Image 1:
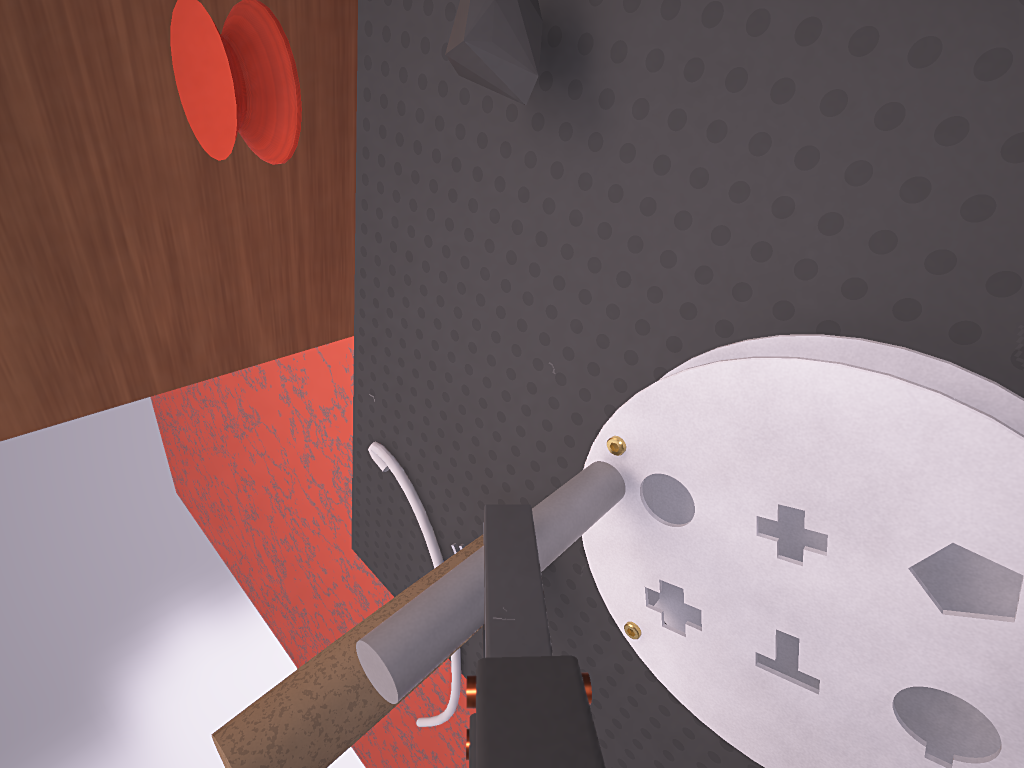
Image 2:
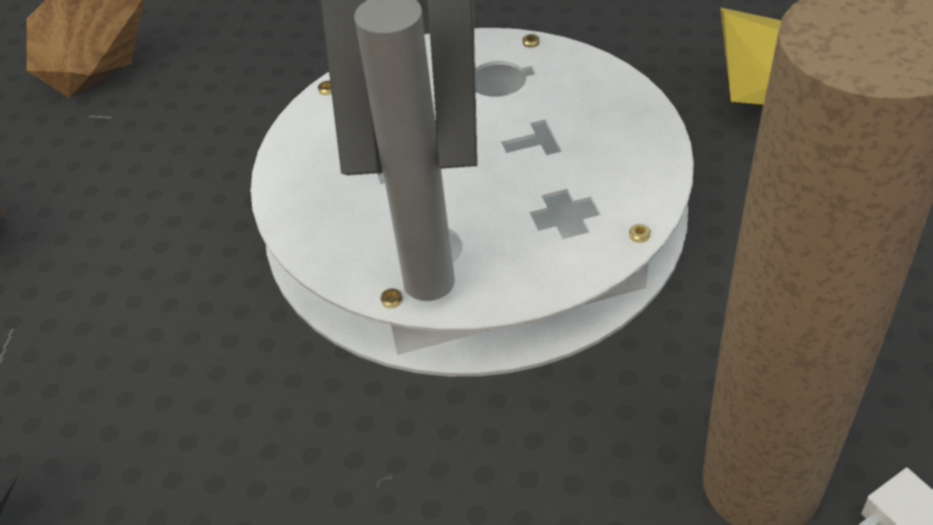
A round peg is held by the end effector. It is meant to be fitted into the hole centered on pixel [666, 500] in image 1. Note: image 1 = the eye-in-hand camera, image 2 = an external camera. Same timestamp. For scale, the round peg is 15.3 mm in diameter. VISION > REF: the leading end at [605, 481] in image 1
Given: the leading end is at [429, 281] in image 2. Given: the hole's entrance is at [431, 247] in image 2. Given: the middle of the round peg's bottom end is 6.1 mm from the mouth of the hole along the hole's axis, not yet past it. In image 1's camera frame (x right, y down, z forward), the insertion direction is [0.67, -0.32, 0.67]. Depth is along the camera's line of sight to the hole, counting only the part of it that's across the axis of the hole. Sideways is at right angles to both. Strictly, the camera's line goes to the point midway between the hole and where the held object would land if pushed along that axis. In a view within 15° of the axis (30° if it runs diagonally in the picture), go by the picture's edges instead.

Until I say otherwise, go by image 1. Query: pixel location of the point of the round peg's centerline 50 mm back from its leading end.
[506, 564]
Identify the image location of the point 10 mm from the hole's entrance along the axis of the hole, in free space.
[651, 515]
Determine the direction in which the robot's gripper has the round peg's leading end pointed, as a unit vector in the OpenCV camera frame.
[0.67, -0.32, 0.67]
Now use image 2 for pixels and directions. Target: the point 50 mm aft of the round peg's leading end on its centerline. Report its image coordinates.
[409, 152]
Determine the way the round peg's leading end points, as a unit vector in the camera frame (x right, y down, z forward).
[0.07, 0.68, 0.73]
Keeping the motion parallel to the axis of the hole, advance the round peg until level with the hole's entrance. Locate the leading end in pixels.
[431, 294]
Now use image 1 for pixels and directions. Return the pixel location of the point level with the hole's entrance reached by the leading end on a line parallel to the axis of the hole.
[615, 473]
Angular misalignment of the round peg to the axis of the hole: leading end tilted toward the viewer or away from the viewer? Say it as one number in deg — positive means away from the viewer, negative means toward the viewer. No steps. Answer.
0
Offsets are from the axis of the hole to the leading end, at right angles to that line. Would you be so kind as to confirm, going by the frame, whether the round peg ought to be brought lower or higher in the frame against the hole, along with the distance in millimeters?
Lower, 17.3 mm
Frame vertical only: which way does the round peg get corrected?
Toward the bottom
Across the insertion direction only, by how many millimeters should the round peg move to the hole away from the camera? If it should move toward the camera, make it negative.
-8.6 mm
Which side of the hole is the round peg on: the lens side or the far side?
the far side
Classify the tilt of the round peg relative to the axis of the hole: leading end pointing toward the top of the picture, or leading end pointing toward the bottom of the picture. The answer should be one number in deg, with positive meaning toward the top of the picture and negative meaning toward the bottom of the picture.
0
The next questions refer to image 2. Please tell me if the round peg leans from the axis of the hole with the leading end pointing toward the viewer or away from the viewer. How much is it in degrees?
0°
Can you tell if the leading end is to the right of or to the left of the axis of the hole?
left
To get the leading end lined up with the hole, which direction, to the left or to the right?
right
